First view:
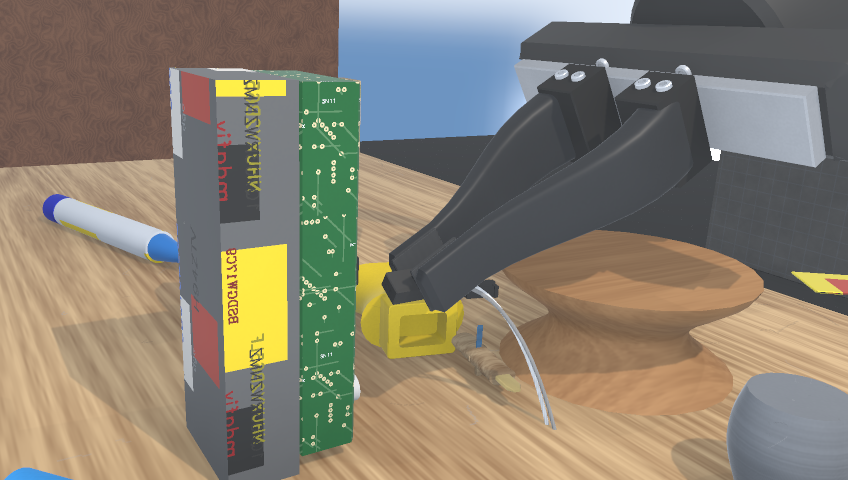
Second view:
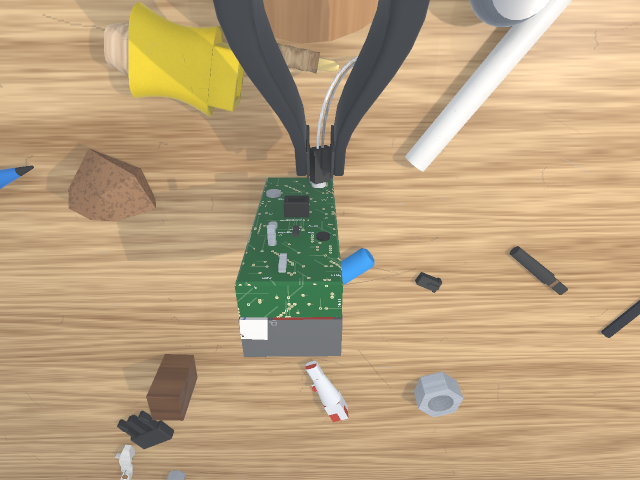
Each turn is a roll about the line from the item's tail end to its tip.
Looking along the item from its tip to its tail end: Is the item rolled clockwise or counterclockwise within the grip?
Clockwise
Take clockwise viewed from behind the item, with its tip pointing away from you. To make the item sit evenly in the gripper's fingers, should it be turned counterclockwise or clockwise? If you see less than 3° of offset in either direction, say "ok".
Clockwise
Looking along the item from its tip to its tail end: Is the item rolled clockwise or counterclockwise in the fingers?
Clockwise
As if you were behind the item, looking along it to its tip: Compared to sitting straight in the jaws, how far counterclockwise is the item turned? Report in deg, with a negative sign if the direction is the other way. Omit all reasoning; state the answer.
29.8
